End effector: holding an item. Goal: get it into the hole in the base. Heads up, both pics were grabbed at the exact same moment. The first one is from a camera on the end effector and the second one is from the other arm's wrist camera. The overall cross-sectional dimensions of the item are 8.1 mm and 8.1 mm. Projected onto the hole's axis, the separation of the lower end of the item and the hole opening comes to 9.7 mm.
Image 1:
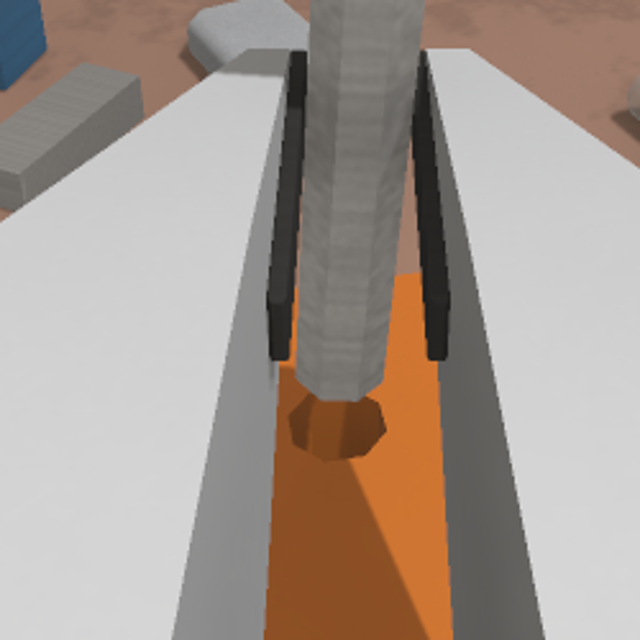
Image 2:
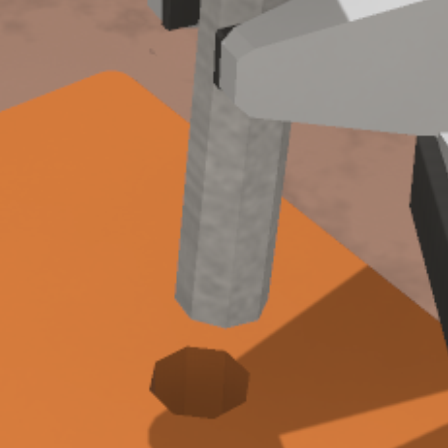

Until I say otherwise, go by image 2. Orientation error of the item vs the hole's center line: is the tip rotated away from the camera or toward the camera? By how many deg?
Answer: Toward, 5°
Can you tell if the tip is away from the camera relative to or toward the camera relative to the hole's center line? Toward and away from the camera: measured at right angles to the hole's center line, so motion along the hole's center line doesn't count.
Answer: Away
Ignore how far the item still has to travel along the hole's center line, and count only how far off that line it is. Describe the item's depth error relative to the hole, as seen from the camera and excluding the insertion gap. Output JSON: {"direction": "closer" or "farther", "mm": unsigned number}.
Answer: {"direction": "farther", "mm": 1.3}
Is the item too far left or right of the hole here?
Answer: right
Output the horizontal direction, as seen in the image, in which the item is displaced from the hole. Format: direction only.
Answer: right
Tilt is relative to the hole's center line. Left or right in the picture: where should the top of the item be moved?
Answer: Left
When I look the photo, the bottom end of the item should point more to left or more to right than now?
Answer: right
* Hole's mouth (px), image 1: (337, 423)
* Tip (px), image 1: (339, 366)
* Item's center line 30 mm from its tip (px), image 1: (358, 107)
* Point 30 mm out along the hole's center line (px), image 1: (333, 175)
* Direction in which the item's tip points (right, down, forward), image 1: [-0.06, 0.80, 0.60]
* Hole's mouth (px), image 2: (199, 381)
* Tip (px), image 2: (221, 299)
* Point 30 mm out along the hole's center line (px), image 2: (211, 131)
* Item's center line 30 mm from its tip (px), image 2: (253, 9)
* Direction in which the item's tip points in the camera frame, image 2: [-0.07, 0.82, 0.57]
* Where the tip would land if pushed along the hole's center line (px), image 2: (217, 372)
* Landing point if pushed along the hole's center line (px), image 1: (340, 439)
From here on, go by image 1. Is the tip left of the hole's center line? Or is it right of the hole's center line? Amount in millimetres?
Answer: Right, 0.3 mm
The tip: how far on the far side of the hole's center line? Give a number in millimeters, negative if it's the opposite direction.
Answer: -2.1
